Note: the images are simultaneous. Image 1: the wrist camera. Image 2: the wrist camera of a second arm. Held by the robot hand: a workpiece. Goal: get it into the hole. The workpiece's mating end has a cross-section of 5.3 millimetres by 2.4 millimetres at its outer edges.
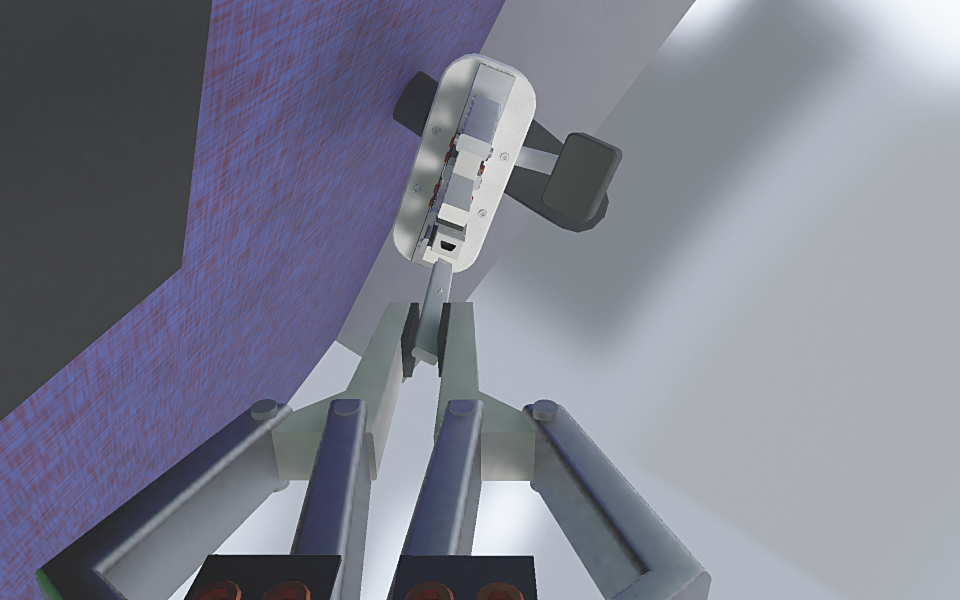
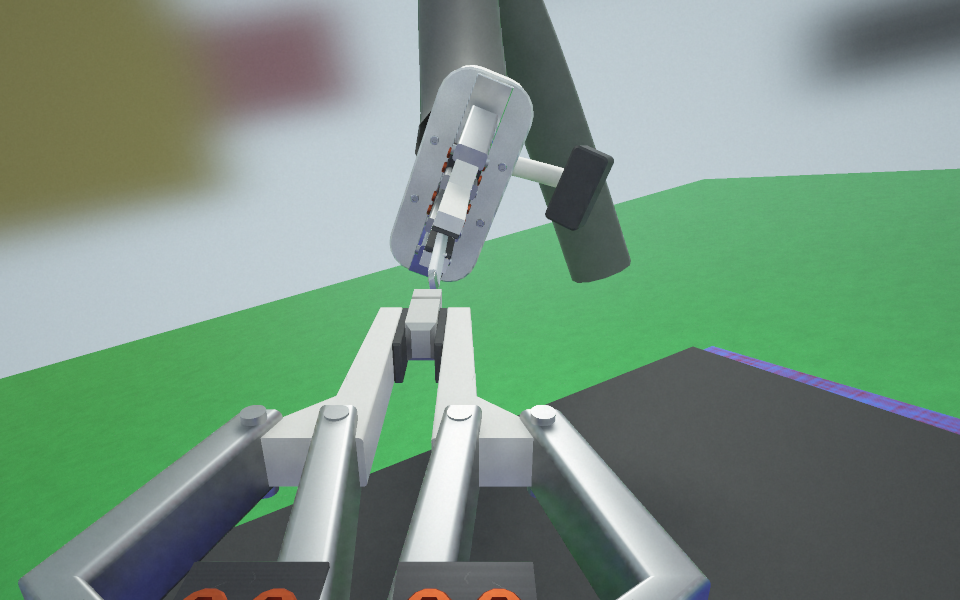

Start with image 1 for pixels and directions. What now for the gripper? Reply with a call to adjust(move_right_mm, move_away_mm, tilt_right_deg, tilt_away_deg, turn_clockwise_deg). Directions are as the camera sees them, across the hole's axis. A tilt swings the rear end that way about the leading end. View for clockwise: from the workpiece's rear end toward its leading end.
adjust(-0.1, -0.2, 0, 0, -8)
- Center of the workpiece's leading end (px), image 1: (444, 262)
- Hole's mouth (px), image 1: (447, 246)
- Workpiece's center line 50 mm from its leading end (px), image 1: (430, 330)
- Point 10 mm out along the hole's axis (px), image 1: (445, 255)
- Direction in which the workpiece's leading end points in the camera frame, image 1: [0.02, -0.41, 0.91]
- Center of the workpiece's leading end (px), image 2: (432, 284)
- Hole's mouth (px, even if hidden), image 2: (428, 306)
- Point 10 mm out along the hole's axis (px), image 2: (431, 292)
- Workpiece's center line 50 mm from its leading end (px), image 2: (442, 238)
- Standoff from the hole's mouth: 0.0161 m
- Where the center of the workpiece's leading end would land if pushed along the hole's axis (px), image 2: (428, 305)
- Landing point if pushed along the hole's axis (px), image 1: (447, 246)

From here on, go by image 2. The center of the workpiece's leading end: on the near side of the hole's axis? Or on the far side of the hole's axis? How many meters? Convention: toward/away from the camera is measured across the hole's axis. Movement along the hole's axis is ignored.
Near side, 0.0001 m
